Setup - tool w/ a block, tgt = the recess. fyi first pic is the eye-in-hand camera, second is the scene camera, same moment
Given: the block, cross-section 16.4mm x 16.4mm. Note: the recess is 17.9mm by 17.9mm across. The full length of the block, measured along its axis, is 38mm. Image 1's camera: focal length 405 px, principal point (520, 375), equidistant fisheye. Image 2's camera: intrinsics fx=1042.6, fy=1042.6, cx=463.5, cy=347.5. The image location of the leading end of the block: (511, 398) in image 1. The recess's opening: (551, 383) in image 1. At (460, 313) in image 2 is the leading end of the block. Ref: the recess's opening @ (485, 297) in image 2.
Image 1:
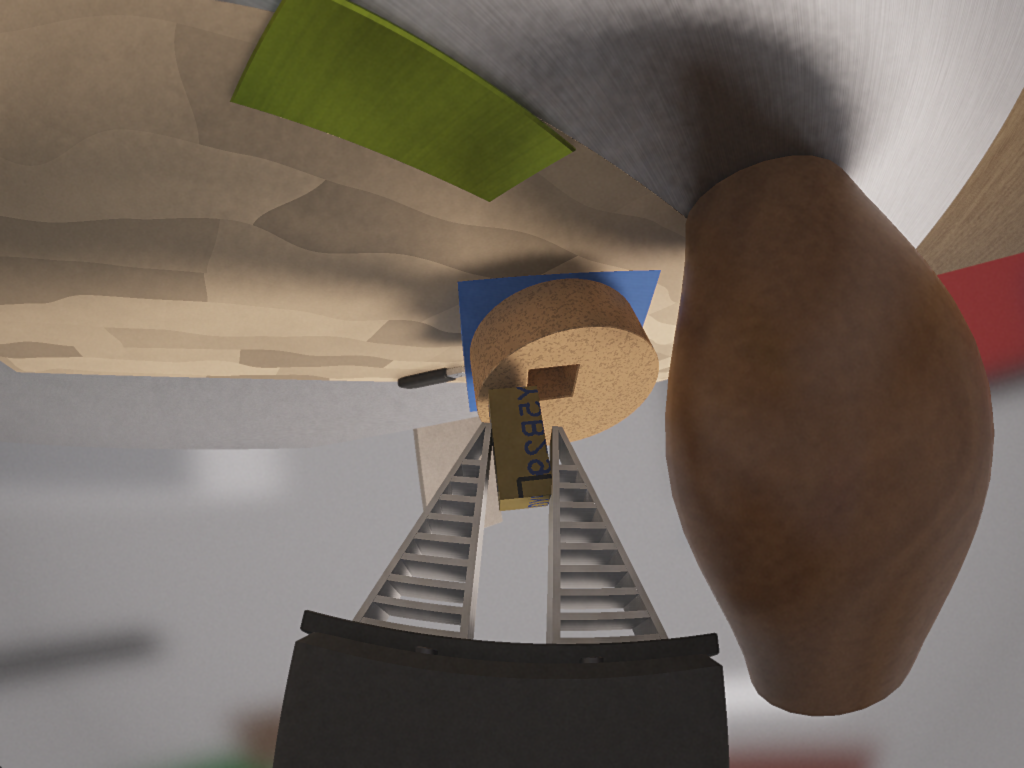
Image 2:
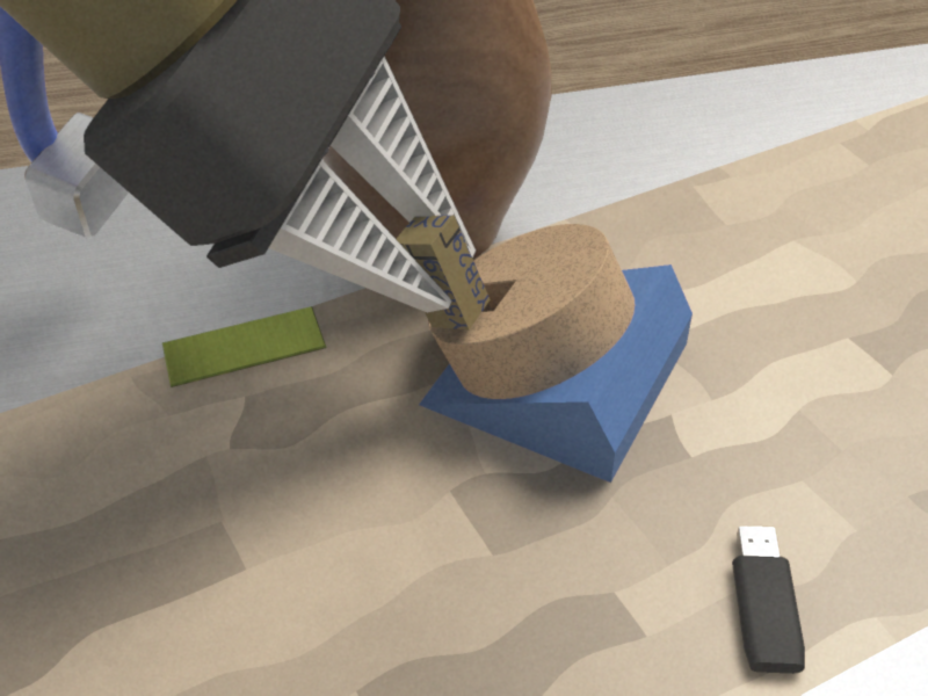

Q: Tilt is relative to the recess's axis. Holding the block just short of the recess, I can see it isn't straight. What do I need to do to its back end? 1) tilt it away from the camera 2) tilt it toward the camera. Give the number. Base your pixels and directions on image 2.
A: 1
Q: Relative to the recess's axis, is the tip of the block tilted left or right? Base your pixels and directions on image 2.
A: left
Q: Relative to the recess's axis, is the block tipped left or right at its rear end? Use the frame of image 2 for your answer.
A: right
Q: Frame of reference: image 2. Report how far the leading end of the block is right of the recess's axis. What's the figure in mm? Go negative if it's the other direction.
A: -10.8
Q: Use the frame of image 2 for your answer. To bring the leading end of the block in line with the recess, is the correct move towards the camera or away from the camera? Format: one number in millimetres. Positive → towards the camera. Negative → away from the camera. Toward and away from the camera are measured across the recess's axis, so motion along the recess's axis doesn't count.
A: -11.0
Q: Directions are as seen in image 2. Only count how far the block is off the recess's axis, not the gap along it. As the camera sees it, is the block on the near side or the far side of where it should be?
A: the near side
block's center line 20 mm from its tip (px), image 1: (518, 451)
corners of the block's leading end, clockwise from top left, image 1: (488, 389), (536, 385), (532, 407), (488, 411)
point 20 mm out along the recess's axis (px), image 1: (564, 429)
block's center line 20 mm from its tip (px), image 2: (441, 270)
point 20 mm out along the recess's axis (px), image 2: (461, 253)
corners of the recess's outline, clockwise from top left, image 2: (478, 284), (515, 280), (493, 310), (455, 313)
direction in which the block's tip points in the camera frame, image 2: [0.34, 0.74, 0.58]
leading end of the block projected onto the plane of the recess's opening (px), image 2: (466, 323)
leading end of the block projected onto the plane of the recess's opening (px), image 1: (509, 389)
